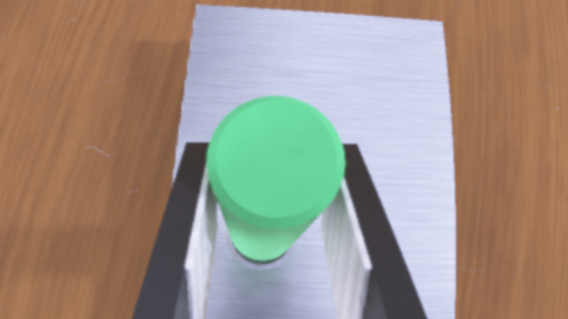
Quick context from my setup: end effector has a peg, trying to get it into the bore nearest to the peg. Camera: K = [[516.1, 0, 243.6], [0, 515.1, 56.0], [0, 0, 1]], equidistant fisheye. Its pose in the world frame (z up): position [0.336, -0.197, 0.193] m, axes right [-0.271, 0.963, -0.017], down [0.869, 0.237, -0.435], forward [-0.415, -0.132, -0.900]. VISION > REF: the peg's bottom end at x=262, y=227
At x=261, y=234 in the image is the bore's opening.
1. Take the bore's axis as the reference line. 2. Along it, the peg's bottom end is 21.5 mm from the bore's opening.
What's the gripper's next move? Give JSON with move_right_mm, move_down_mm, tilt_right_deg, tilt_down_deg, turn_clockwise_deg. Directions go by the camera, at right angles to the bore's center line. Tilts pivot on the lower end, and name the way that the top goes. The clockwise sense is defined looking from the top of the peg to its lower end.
{"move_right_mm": 0.0, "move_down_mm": 0.1, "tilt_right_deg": 0, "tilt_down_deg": 0, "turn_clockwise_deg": 0}

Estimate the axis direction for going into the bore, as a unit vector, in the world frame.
[0.00, 0.00, -1.00]

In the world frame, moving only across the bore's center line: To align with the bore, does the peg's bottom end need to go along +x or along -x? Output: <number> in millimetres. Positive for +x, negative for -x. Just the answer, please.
0.1

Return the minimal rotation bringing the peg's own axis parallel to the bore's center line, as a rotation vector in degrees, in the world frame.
[0, 0, 0]

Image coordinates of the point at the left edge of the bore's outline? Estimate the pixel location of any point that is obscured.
x=231, y=234

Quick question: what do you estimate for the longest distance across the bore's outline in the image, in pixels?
61

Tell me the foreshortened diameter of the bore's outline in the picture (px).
59

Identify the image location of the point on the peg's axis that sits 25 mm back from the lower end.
x=265, y=216

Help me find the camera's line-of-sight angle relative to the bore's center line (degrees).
6

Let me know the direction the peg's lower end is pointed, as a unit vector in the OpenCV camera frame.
[0.01, 0.44, 0.90]

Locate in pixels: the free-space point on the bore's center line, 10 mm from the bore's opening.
x=262, y=231

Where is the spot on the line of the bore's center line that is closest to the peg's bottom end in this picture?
x=262, y=227

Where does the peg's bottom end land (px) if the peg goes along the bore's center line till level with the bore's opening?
x=261, y=234

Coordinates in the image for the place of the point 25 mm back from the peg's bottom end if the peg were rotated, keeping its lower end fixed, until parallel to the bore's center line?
x=264, y=216
